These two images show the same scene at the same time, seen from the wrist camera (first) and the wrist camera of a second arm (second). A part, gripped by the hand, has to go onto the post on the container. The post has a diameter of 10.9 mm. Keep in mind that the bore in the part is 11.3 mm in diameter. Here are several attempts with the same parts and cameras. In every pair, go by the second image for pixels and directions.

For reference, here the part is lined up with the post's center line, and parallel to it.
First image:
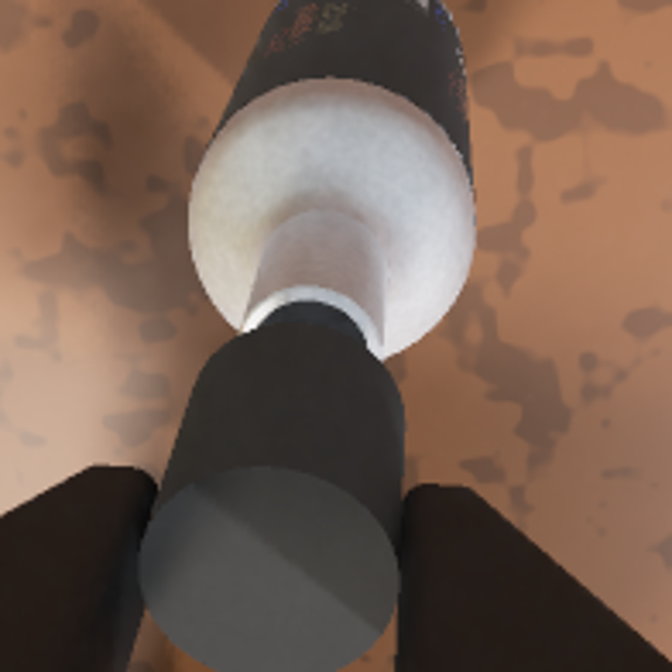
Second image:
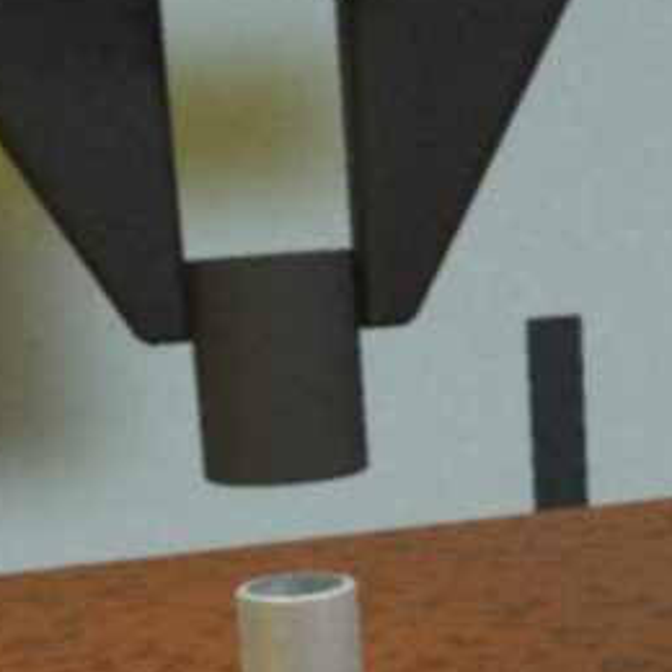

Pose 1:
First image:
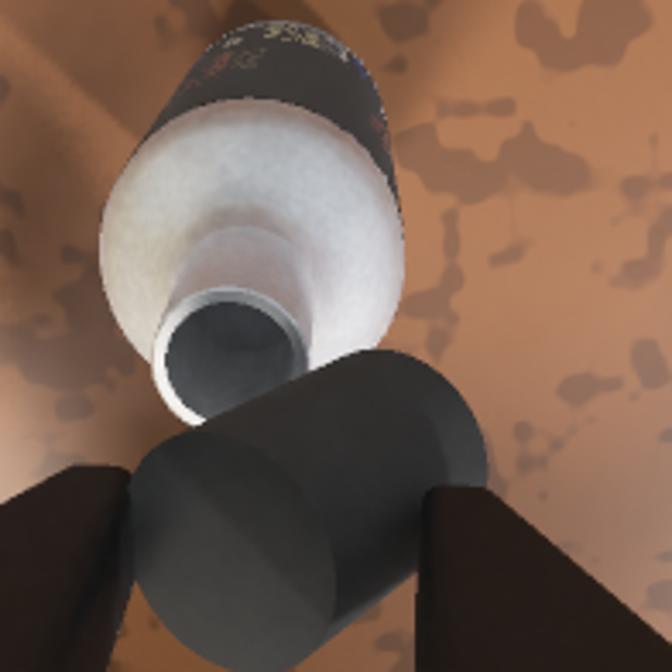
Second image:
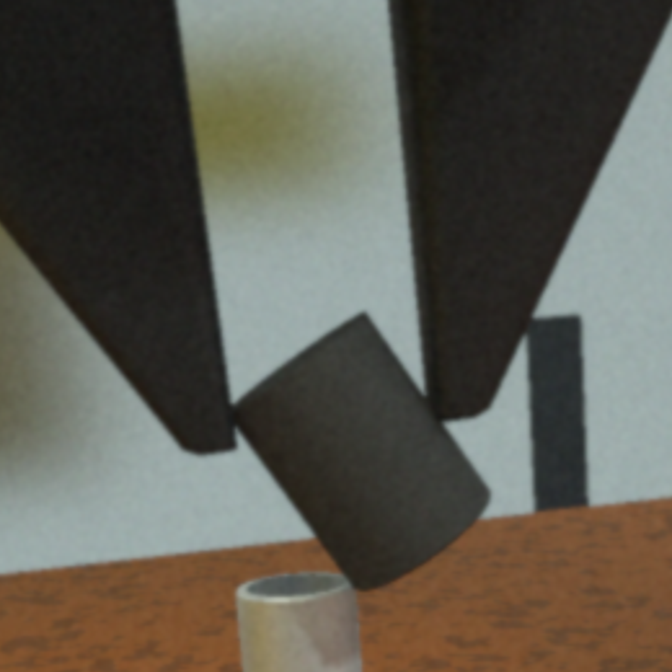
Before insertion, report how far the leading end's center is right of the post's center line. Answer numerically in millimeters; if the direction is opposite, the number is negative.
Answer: 12
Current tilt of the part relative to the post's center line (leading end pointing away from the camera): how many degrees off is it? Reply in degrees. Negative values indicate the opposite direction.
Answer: 2
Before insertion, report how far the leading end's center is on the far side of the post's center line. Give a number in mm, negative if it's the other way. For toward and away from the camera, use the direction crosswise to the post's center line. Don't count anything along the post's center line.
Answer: -3
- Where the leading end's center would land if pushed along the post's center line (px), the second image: (425, 584)
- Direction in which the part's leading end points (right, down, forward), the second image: [0.58, 0.79, 0.19]

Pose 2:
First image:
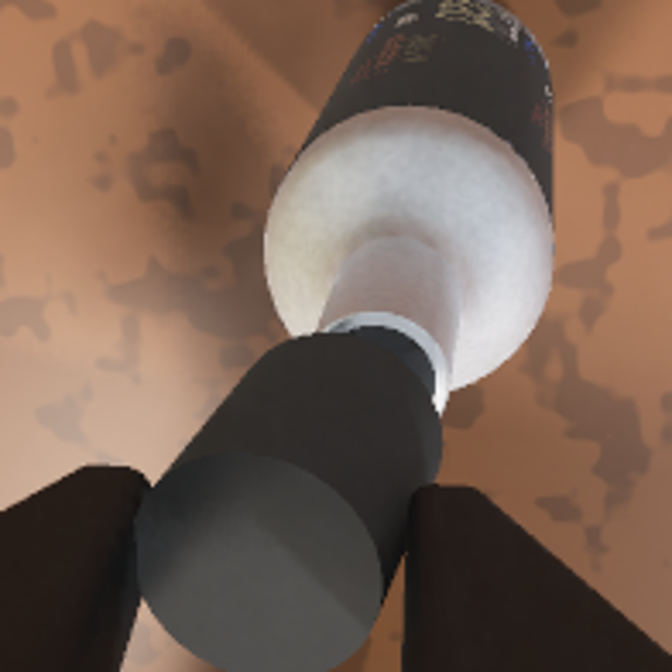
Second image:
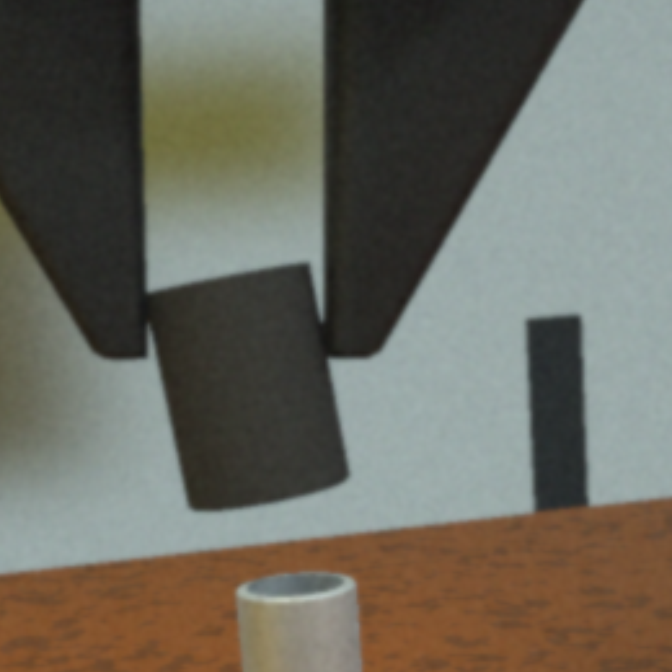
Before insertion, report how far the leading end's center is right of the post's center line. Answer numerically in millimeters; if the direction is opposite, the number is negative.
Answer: -2
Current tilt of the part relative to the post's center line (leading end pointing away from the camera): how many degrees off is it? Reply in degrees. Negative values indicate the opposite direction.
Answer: -2
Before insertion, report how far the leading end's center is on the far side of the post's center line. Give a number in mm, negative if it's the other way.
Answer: 0
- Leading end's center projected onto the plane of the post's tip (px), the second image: (277, 587)
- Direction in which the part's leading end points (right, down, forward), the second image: [0.19, 0.97, 0.17]
